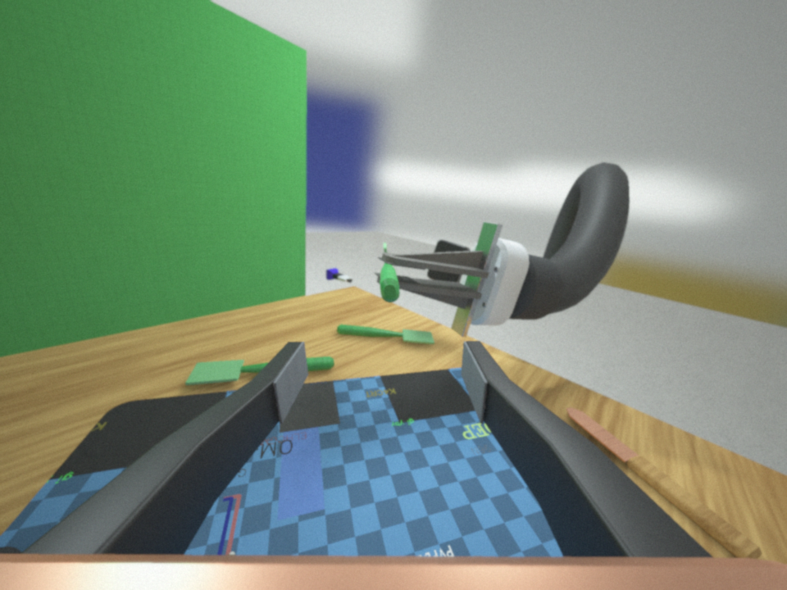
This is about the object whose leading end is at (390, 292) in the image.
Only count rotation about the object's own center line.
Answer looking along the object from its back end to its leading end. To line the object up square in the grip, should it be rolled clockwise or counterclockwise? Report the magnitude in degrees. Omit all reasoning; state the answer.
Counterclockwise, 20.1 deg
